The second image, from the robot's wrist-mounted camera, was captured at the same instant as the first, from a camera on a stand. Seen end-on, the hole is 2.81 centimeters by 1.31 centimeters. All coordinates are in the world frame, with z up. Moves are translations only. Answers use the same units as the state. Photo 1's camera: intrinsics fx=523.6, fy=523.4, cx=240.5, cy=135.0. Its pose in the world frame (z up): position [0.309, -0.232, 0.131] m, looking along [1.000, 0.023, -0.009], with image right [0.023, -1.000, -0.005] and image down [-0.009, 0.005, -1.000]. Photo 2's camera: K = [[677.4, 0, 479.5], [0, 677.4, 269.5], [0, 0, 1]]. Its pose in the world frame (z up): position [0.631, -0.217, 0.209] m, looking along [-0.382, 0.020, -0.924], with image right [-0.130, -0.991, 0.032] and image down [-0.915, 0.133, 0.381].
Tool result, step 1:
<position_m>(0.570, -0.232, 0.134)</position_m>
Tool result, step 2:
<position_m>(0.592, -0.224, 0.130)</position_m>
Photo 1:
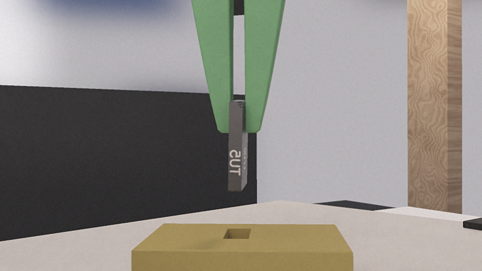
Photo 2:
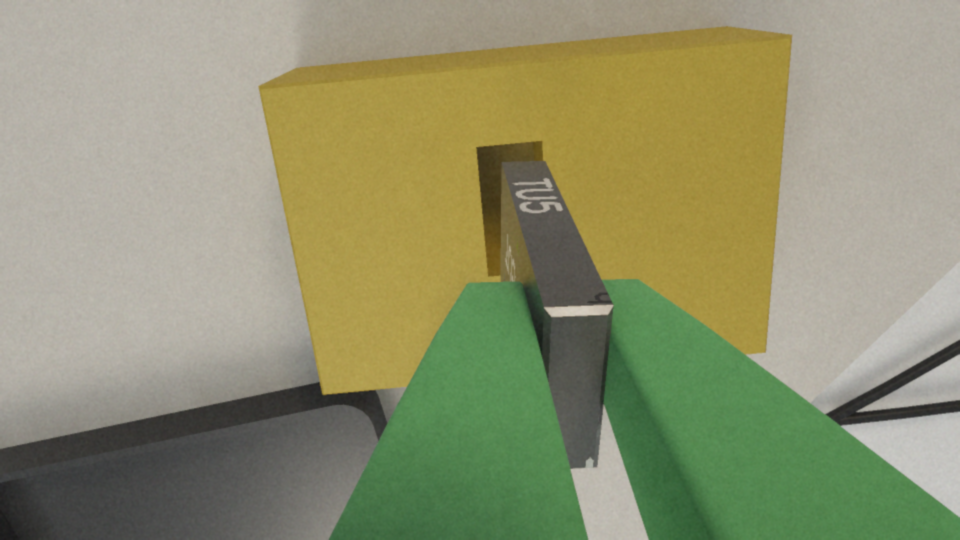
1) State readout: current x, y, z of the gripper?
(0.592, -0.224, 0.130)
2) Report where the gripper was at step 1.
(0.570, -0.232, 0.134)
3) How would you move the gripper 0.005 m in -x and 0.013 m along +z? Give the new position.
(0.587, -0.224, 0.143)
